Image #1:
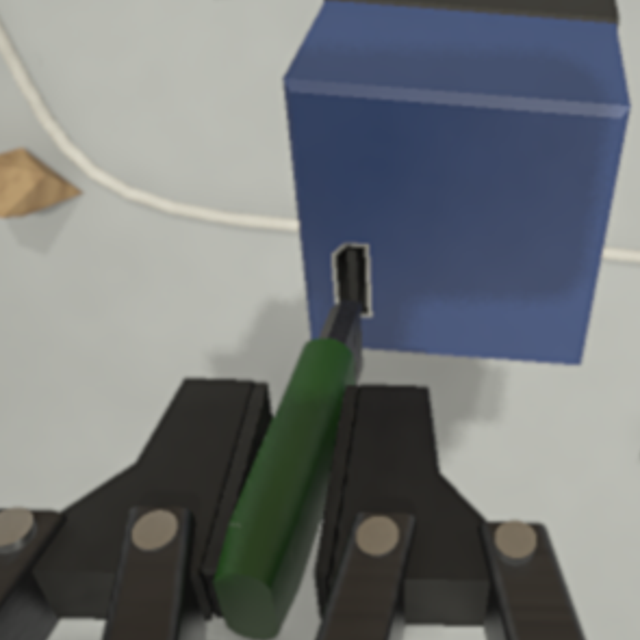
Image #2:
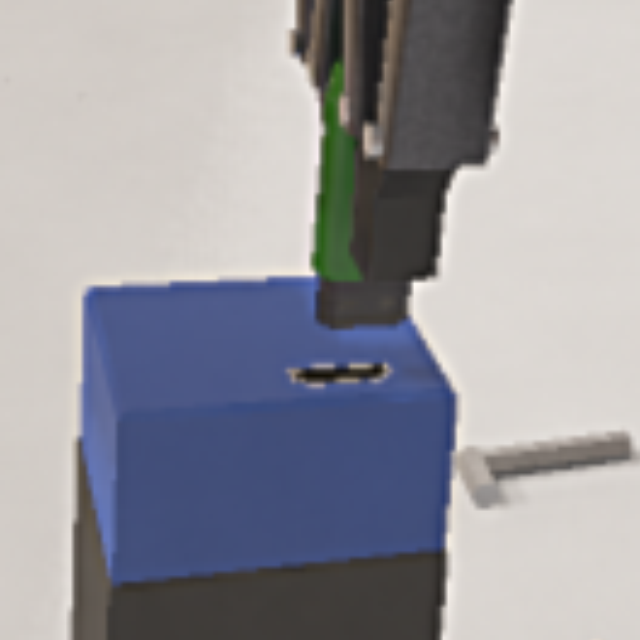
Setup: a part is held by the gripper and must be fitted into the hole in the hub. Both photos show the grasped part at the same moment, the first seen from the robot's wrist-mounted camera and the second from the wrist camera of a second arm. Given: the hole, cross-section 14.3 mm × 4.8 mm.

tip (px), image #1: [347, 332]
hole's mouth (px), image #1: [351, 280]
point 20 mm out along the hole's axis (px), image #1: [324, 377]
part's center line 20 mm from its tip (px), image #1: [308, 440]
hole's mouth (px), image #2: [341, 374]
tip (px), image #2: [362, 321]
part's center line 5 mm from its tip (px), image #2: [365, 292]
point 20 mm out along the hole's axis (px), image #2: [349, 253]
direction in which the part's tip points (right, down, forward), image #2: [-0.14, 0.93, 0.34]
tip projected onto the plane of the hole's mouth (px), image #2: [359, 370]
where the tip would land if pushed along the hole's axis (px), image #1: [357, 295]

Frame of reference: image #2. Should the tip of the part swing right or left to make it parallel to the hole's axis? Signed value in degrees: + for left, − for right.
-1.1

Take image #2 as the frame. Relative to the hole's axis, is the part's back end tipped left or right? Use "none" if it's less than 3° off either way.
none

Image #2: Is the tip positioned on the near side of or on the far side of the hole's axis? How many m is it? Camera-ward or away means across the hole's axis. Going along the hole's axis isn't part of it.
0.0015 m to the far side

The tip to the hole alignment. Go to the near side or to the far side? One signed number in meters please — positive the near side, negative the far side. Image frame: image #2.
+0.0015

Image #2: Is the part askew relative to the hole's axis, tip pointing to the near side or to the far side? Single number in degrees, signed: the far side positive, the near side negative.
+3.8

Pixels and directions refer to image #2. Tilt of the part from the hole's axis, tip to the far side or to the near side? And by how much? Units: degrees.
3.8° to the far side

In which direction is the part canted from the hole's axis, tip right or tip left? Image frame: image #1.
right

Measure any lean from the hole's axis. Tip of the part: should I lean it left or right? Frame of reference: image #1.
Left.

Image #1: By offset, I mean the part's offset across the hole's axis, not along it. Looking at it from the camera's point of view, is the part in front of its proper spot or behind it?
behind
